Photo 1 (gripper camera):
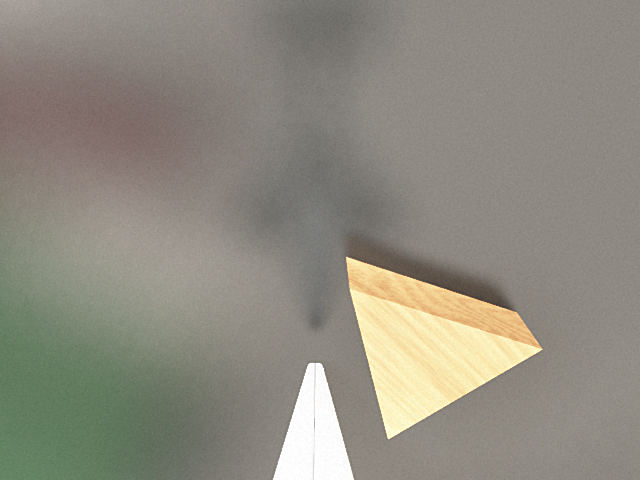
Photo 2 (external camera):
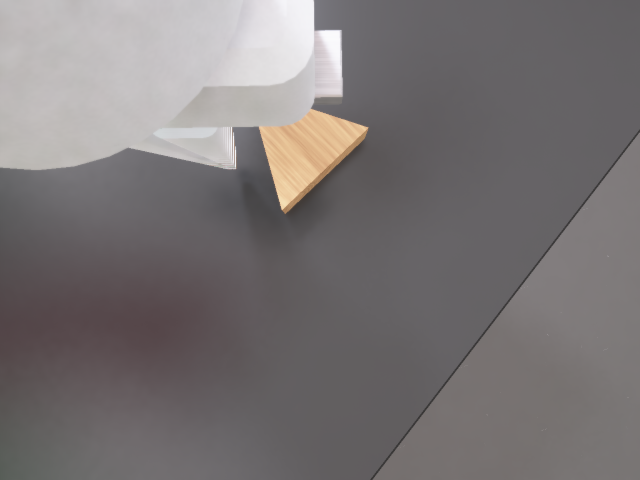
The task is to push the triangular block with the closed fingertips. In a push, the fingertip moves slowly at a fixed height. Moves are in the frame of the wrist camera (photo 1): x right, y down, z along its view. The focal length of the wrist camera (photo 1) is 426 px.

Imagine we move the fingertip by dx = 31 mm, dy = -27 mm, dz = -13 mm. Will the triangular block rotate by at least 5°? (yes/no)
yes
